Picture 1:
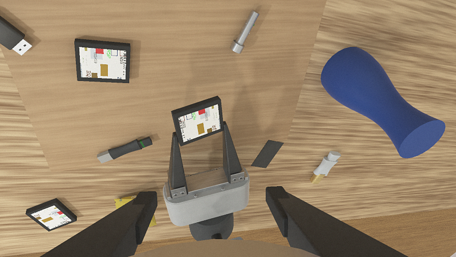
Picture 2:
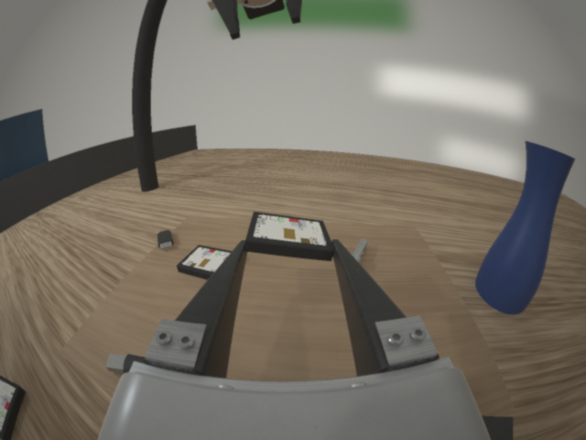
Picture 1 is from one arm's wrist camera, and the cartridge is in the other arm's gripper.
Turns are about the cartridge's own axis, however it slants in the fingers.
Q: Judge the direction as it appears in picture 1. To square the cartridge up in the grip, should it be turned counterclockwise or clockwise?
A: clockwise
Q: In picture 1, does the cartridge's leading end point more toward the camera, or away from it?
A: toward
